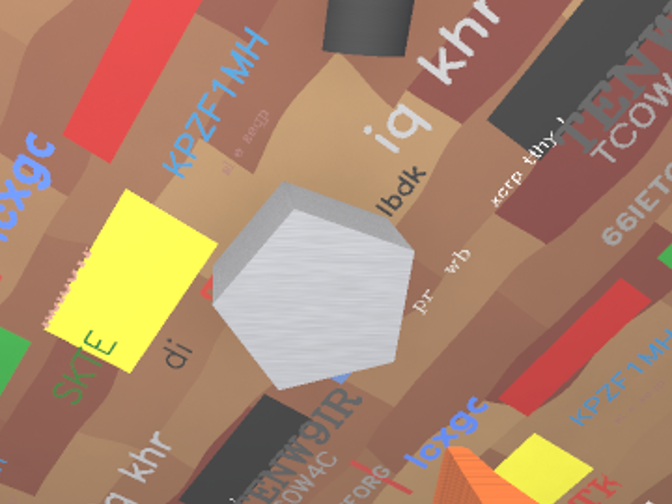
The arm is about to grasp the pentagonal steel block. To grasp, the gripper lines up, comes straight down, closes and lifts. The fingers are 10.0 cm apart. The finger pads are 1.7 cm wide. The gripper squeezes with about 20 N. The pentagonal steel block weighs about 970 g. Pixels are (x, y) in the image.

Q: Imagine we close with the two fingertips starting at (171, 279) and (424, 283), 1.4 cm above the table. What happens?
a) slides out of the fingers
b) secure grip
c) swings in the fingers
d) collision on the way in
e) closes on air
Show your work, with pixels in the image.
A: Way in: clear.
The fingers overlap it by 2.2 cm from their tips.
Width at the pads: 6.8 cm
Once gripped, the pads press on it head-on.
Weight: about 970 g
Center of mass: (311, 286), 0.4 cm horizontally from the middle of where it's gripped
The pads can hold that.
Answer: b
